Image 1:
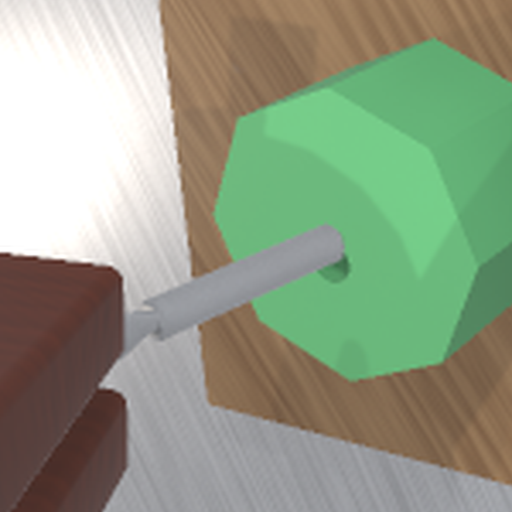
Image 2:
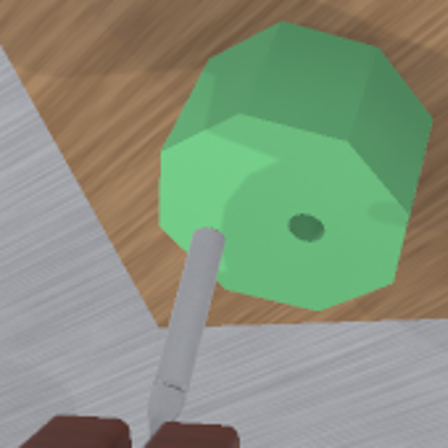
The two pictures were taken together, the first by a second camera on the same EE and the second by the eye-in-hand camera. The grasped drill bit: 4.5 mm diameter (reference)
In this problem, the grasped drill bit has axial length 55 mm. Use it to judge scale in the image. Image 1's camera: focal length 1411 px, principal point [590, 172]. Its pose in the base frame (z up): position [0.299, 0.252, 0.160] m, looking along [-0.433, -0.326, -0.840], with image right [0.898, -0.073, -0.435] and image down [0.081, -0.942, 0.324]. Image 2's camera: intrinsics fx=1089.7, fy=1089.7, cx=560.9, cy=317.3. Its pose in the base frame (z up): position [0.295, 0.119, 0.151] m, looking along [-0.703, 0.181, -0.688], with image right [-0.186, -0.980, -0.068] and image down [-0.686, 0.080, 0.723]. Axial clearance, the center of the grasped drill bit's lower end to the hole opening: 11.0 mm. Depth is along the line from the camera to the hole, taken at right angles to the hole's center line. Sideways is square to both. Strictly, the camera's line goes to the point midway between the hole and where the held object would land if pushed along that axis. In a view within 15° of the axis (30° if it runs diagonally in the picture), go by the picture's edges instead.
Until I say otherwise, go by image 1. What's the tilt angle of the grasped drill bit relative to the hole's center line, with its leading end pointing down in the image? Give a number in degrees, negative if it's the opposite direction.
7

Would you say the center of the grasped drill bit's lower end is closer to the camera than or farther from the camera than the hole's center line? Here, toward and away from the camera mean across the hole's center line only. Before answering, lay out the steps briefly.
Image 1: leading end at [333, 241], hole at [330, 262]
Image 2: leading end at [210, 234], hole at [306, 228]
Let g be the gap along the axis, d the offset away from image 1's camera, and s the offset downward in image 1
s ≈ -1.9 mm
In image 1 it looks -1.5 mm out along the axis: 0.69 g + 0.73 d + 0.01 s = -1.5
In image 2 it looks -12.1 mm across the axis (right is positive): 0.91 d + 0.41 s = -12.1
Solving: g = 11.0 mm, d = -12.4 mm
So: Closer

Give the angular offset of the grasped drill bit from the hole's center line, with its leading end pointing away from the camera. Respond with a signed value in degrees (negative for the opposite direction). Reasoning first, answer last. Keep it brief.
If it were straight, the grasped drill bit would be seen about 43° from end-on
It's seen about 53° from end-on
Its tail end leans 53 - 43 = 10° farther from the camera, so its leading end points closer to the camera
So: -10
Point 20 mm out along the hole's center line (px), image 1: [226, 328]
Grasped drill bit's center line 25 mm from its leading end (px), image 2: [169, 392]
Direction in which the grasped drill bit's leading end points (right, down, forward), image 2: [0.04, -0.85, 0.53]
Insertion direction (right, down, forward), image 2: [0.07, -0.72, 0.69]
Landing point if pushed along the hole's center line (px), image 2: [231, 184]
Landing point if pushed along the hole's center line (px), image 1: [386, 208]
